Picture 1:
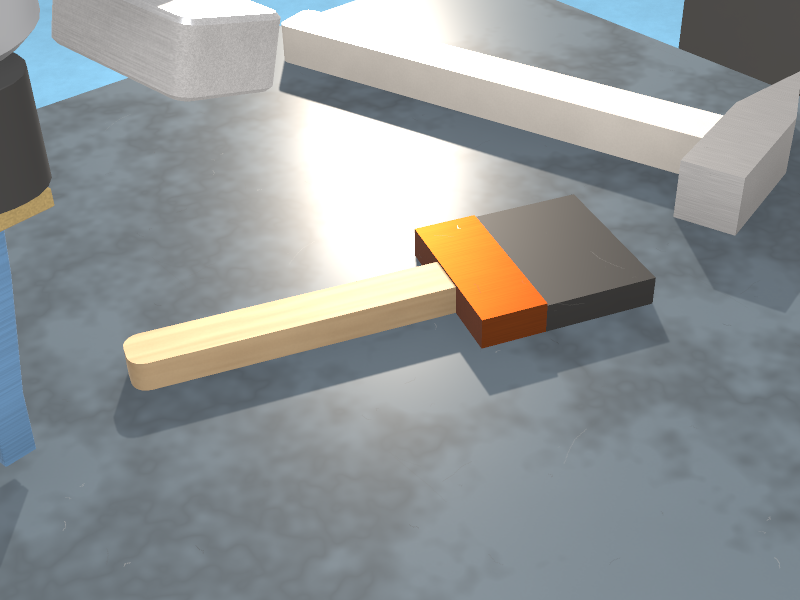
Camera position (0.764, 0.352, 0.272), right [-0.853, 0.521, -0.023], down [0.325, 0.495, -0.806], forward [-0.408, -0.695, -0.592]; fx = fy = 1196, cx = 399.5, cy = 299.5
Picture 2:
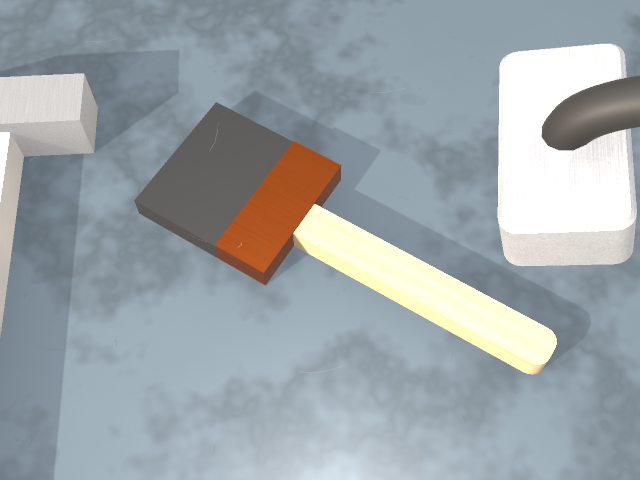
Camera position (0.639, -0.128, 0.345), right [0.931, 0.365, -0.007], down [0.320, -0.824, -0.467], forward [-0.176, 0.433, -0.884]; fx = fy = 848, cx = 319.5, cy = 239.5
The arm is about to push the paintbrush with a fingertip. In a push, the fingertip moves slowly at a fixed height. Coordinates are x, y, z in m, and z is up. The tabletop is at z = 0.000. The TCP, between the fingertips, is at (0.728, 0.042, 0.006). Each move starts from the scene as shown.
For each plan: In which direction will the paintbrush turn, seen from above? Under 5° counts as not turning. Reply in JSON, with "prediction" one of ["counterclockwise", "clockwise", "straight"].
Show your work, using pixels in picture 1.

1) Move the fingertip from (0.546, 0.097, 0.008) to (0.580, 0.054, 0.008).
Center of mass: (449, 285)
Path: (567, 343) to (420, 313)
Looking along the push, its line passes 0.023 m left of the center of mass.
Pushing on the left turns it clockwise.
Answer: {"prediction": "clockwise"}

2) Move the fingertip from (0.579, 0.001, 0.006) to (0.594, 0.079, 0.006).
Center of mass: (449, 285)
Path: (350, 251) to (425, 368)
Looking along the push, its line passes 0.027 m right of the center of mass.
Pushing on the right turns it counterclockwise.
Answer: {"prediction": "counterclockwise"}
